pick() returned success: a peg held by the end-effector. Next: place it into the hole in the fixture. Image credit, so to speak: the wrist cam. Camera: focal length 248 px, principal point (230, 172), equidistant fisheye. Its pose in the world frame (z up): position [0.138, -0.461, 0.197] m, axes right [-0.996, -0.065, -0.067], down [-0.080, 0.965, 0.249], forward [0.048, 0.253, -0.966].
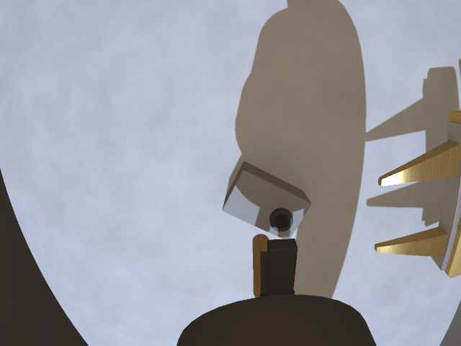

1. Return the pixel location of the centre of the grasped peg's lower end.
(260, 241)
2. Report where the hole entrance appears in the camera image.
(281, 221)
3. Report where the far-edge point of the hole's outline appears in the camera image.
(282, 228)
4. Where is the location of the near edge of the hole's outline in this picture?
(280, 213)
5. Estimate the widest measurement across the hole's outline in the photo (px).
17
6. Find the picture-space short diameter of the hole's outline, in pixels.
15
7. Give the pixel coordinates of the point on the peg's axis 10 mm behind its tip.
(261, 248)
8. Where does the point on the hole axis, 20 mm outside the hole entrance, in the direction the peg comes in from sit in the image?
(285, 234)
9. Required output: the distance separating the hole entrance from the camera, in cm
18.0 cm
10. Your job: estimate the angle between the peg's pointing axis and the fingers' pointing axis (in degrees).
1
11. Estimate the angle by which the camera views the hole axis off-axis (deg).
27
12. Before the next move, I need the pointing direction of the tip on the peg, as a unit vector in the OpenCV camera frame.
[0.07, -0.25, 0.97]
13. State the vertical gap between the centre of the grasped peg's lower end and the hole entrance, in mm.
5.1
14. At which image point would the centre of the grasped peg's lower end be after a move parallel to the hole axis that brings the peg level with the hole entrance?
(260, 237)
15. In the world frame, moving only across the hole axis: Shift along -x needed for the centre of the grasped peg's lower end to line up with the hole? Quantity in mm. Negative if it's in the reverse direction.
+13.8
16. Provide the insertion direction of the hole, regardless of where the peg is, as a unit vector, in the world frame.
[0.00, 0.00, -1.00]
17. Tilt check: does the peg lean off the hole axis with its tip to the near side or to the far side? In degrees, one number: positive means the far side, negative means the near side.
0
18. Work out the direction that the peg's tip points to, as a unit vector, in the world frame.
[0.00, 0.00, -1.00]
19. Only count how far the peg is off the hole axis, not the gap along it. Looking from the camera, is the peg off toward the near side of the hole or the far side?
Far side
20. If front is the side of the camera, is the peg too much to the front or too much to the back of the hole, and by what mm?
Too much to the back, 9.9 mm.
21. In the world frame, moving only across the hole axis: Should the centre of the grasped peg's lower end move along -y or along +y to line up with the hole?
-y
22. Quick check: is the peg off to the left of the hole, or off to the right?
It's off to the left.
